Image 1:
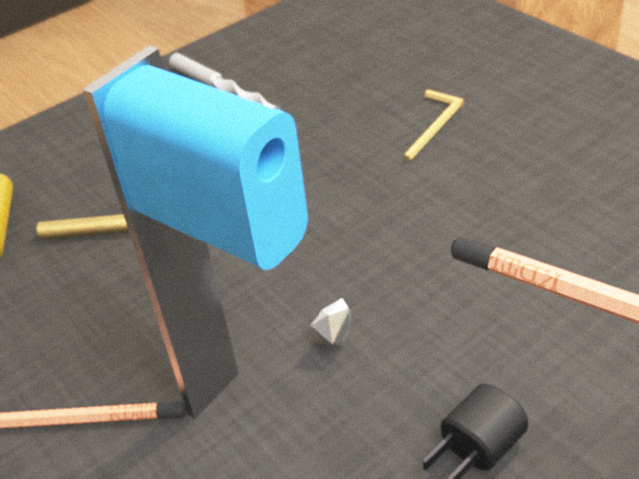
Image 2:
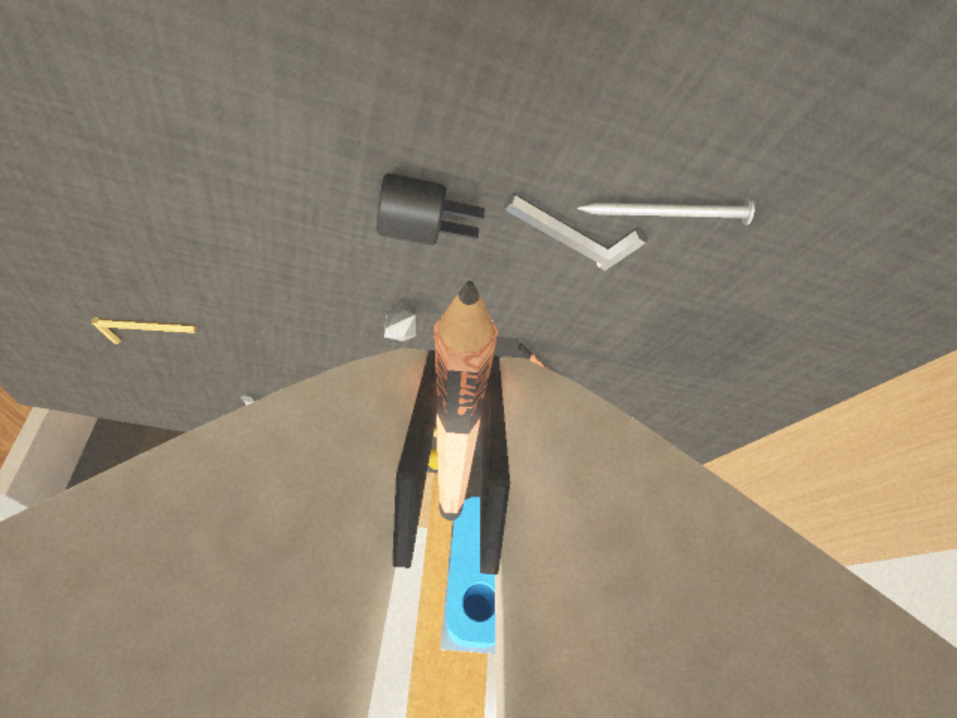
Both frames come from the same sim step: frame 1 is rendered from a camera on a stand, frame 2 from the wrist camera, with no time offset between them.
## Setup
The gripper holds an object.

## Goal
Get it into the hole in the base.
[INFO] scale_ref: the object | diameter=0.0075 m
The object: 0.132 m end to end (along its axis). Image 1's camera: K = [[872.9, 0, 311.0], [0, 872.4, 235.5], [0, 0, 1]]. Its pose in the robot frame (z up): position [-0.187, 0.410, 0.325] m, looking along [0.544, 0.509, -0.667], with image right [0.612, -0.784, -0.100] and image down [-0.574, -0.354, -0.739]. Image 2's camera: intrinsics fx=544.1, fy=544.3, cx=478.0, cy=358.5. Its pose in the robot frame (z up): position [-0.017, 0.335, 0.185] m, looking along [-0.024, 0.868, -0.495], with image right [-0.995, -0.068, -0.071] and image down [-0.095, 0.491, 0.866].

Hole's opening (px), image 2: (479, 601)
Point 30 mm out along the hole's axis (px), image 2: (484, 592)
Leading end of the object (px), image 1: (455, 246)
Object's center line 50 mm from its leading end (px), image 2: (453, 472)
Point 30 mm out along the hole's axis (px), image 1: (349, 189)
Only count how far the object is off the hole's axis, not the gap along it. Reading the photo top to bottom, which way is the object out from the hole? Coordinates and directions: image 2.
Toward the top
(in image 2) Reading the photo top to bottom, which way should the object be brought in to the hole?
Toward the bottom
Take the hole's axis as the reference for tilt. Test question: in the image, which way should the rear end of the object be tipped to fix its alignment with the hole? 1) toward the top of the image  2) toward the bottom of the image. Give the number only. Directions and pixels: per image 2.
1
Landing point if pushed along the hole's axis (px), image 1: (304, 187)
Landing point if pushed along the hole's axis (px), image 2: (450, 544)
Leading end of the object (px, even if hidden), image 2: (450, 508)
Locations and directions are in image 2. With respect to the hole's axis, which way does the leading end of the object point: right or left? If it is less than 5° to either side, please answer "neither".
neither
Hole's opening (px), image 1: (271, 159)
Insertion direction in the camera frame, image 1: [-0.80, -0.34, 0.50]
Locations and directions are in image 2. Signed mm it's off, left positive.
12 mm
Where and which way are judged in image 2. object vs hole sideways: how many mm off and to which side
12 mm, left
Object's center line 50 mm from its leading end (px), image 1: (614, 301)
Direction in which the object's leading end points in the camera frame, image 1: [-0.77, -0.29, 0.56]
